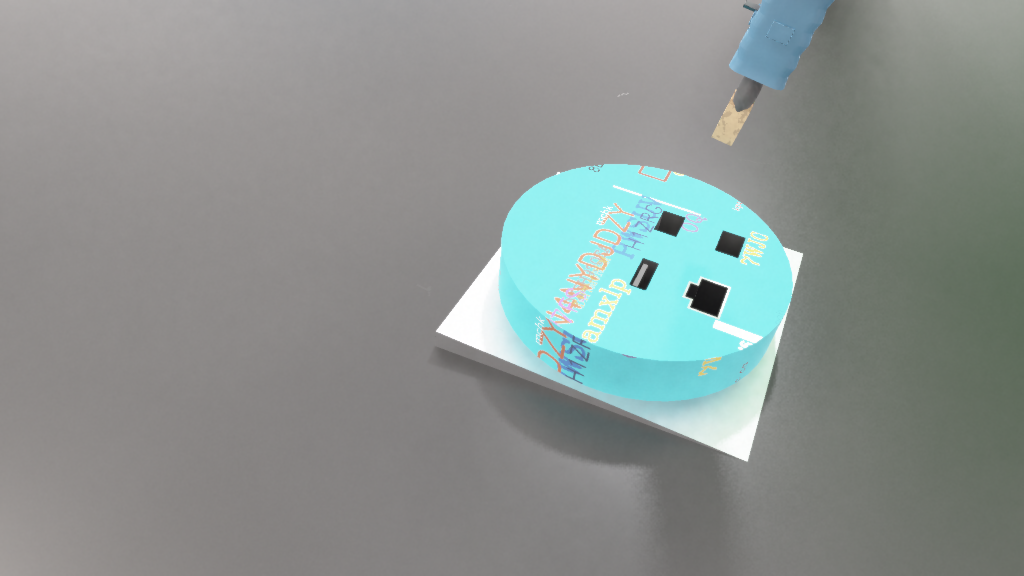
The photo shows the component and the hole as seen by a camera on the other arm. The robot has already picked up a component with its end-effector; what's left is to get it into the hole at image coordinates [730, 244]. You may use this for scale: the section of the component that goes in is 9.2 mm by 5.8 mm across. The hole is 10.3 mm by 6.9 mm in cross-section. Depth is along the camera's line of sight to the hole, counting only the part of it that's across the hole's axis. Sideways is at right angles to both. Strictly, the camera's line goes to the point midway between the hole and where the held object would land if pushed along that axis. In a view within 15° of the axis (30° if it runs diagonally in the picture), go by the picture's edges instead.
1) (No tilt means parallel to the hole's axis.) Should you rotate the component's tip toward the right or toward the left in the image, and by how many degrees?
Toward the right, 9.2°
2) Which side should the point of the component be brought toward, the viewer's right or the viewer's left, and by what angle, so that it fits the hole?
The viewer's right, 9.2°
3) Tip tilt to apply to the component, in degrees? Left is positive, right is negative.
-9.2°
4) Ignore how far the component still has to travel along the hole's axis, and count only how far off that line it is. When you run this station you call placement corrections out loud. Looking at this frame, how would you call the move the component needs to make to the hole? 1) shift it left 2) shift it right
2
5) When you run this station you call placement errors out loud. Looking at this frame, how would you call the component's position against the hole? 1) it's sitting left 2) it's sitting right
1
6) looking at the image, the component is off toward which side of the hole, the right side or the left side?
the left side
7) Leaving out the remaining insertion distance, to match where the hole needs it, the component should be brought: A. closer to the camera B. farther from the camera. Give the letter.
A
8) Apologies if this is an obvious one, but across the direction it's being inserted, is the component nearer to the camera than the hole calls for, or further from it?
further
